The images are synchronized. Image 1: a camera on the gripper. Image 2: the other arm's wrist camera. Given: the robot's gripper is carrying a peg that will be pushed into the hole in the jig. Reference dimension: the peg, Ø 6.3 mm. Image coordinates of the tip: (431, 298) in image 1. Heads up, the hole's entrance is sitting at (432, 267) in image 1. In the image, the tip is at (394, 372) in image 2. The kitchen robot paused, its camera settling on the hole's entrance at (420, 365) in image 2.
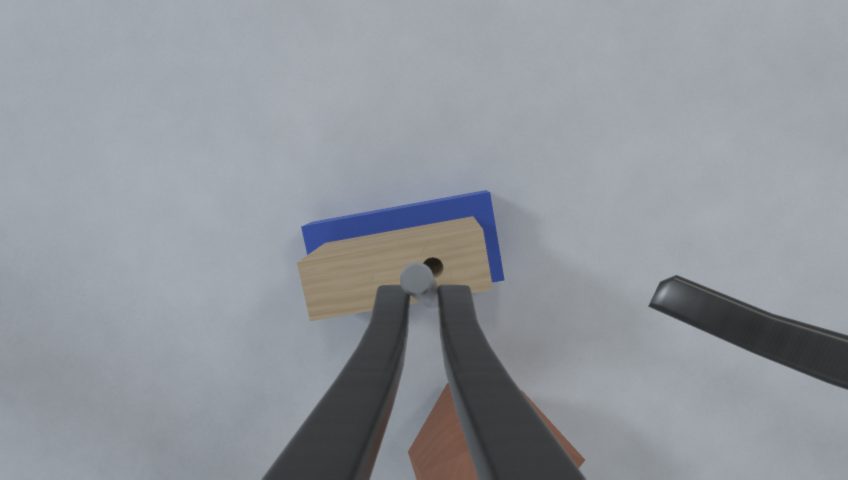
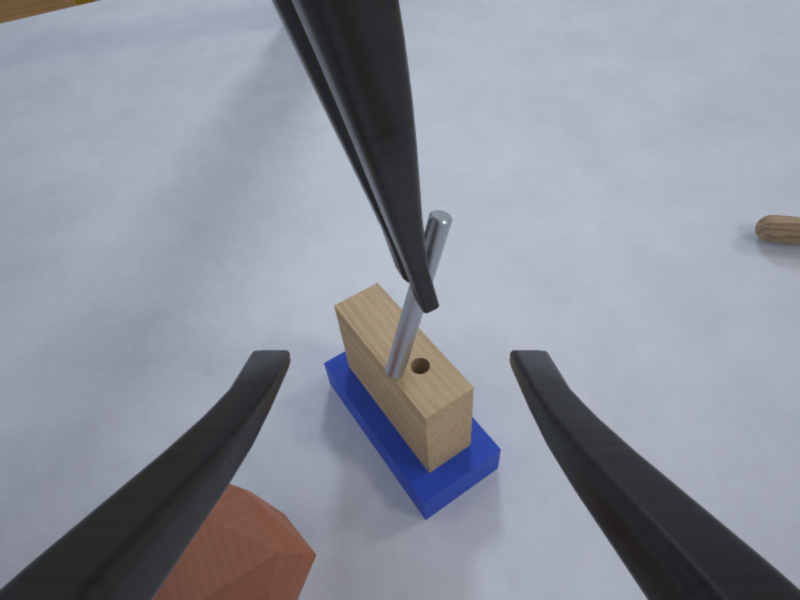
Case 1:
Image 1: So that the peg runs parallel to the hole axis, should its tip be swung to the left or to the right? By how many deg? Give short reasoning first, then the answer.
Tip at (431, 298)
50 mm back along its center line: (420, 283)
If it were straight, that would be at (429, 362)
The difference has a component of 10.0 px to the left
At about 4.86 px/mm, that's 10.0 / 4.86 = 2.1 mm
Its tail end leans asin(2.1 / 50) = 2° that way, so its tip points to the right
So: Left, 2°

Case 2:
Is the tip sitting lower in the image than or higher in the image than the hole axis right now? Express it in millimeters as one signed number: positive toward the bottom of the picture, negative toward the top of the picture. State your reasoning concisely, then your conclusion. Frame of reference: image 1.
Tip at (431, 298), hole at (432, 267)
Gap along the axis ≈ 1.6 mm
Pushed straight in, it lands at (431, 296)
Its miss has a component of 28.8 px toward the bottom of the picture
Scale that way ≈ 3.17 px/mm
Offset = 28.8 / 3.17 = 9.1 mm
So: 9.1

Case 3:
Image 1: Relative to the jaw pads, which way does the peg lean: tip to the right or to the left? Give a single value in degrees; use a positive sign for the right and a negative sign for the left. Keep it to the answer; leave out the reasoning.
4

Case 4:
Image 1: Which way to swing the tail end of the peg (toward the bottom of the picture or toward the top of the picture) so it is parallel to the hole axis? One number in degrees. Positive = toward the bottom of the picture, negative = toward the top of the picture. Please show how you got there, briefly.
Tip at (431, 298)
50 mm back along its center line: (420, 283)
If it were straight, that would be at (429, 362)
The difference has a component of 75.0 px toward the top of the picture
At about 4.69 px/mm, that's 75.0 / 4.69 = 16.0 mm
Its tail end leans asin(16.0 / 50) = 19° that way, so its tip points toward the bottom of the picture
So: 19
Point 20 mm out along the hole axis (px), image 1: (432, 283)
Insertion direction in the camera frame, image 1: [0.02, -0.15, 0.99]
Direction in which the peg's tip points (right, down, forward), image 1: [0.06, 0.18, 0.98]
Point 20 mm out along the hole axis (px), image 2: (417, 328)
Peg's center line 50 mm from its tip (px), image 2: (432, 246)
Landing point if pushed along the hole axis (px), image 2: (394, 375)
